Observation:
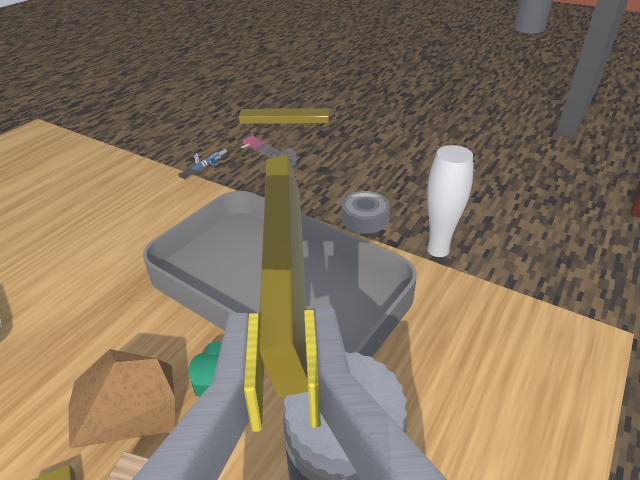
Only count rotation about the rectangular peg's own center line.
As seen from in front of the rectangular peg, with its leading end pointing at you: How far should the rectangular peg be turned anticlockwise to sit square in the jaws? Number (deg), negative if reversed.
12
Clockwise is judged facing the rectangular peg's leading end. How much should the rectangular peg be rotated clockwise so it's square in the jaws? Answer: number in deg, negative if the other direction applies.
-12
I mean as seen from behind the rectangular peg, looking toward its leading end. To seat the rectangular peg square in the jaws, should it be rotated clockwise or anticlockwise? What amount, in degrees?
12° clockwise
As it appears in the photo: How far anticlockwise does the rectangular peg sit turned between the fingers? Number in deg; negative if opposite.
12
